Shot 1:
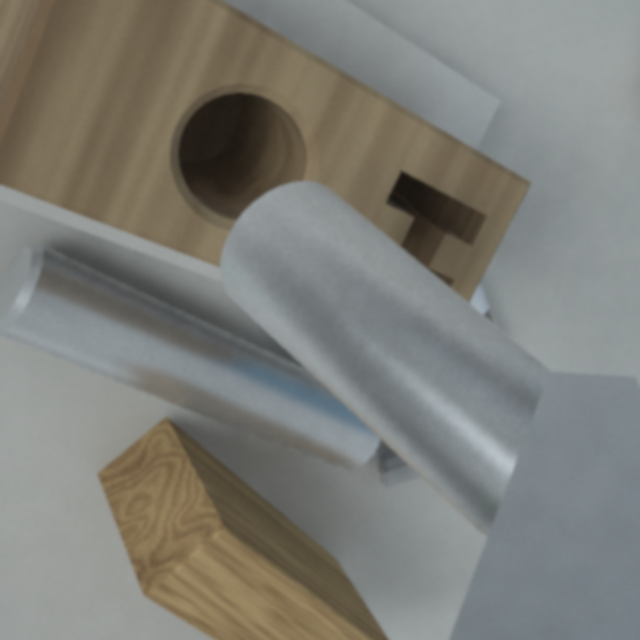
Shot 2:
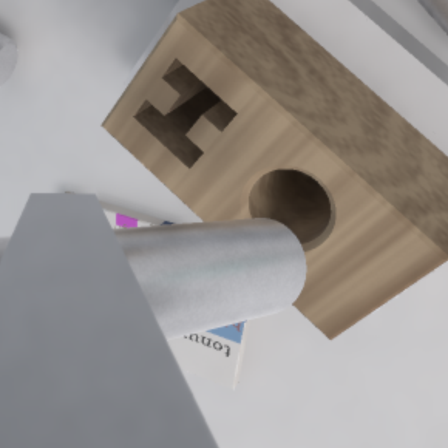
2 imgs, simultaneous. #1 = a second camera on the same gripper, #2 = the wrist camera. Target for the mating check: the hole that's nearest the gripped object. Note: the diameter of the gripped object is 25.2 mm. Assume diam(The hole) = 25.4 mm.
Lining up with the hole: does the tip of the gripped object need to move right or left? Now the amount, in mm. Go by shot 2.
left, 6.4 mm

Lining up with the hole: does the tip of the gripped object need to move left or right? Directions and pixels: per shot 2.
left

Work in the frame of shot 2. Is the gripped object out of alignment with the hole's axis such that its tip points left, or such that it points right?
right

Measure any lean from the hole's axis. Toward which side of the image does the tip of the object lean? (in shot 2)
Right

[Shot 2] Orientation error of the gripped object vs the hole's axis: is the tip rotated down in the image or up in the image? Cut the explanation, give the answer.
down

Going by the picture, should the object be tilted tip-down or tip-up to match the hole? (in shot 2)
tip-up

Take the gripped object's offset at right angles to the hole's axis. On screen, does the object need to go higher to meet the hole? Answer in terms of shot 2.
No

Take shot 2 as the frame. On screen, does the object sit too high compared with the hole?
Yes
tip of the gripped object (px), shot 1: (279, 242)
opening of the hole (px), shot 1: (248, 161)
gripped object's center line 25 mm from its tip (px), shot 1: (374, 325)
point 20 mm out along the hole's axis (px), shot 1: (280, 190)
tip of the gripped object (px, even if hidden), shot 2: (265, 265)
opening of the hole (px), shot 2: (286, 210)
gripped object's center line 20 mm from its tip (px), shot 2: (220, 272)
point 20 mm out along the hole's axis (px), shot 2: (263, 238)
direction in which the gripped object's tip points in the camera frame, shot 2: [0.73, -0.08, 0.67]
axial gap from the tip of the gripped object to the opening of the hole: 38.5 mm
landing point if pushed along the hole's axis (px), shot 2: (309, 207)
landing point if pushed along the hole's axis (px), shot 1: (217, 179)

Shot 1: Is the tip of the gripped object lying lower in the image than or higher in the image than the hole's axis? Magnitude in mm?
lower, 2.4 mm

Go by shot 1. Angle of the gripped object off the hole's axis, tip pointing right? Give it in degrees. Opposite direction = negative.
-15
